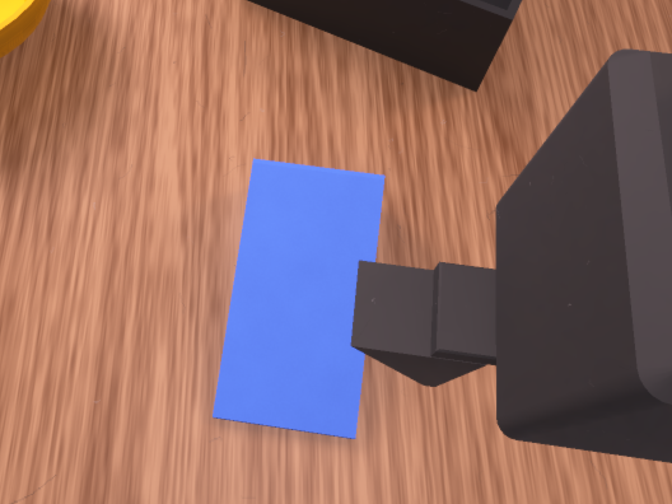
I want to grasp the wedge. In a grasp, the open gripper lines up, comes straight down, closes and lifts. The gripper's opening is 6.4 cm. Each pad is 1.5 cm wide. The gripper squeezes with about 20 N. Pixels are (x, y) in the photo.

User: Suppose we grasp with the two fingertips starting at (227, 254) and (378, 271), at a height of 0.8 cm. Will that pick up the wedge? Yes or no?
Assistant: Yes
